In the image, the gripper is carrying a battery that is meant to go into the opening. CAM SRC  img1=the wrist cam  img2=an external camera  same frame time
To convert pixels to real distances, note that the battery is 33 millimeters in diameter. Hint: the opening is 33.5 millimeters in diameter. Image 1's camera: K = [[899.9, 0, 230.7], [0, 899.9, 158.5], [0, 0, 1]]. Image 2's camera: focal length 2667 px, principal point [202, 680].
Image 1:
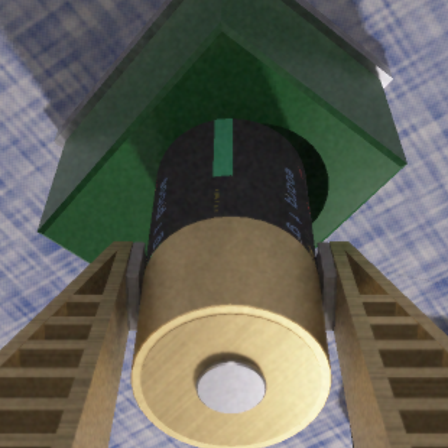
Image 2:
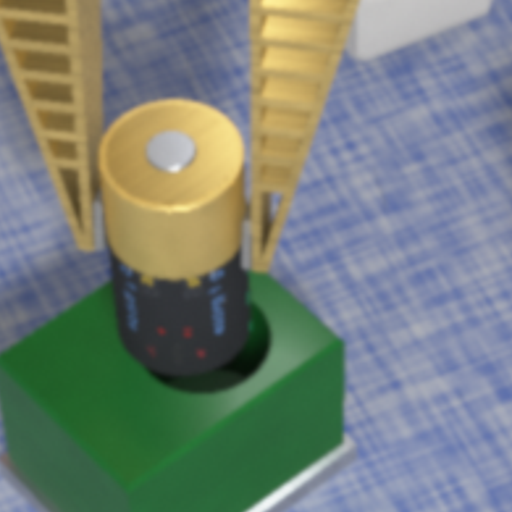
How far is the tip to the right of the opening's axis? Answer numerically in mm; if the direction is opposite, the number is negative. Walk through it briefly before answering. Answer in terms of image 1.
Tip at [231, 182], opening at [254, 187]
Gap along the axis ≈ 2.1 mm
Pushed straight in, it lands at [231, 177]
Its miss has a component of 23.3 px to the left
Scale that way ≈ 4.45 px/mm
Offset = 23.3 / 4.45 = 5.2 mm
Final answer: -5.2
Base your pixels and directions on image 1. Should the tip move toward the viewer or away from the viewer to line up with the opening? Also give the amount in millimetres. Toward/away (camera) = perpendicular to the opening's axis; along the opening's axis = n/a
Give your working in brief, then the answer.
Image 1: tip at [231, 182], opening at [254, 187]
Image 2: tip at [184, 322], opening at [203, 339]
Let g be the gap along the axis, d the offset away from image 1's camera, and s the offset to the right in image 1
s ≈ -5.2 mm
In image 1 it looks -1.3 mm out along the axis: 0.54 g + 0.84 d + 0.02 s = -1.3
In image 2 it looks 4.4 mm out along the axis: 0.62 g - 0.77 d - 0.17 s = 4.4
Solving: g = 2.2 mm, d = -2.8 mm
Final answer: Away, 2.8 mm
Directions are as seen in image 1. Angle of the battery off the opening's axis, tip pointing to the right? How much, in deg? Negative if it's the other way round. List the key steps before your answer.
Tip at [231, 182]
50 mm back along its center line: [231, 337]
If it were straight, that would be at [231, 337]
The difference has a component of 0.0 px to the right
At about 5.73 px/mm, that's 0.0 / 5.73 = 0.0 mm
Its tail end leans asin(0.0 / 50) = 0° that way
Final answer: 0
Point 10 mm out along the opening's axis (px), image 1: [255, 213]
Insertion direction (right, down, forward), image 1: [0.00, -0.52, 0.86]
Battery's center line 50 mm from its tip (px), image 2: [173, 186]
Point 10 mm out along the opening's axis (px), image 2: [202, 313]
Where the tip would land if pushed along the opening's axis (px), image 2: [184, 328]
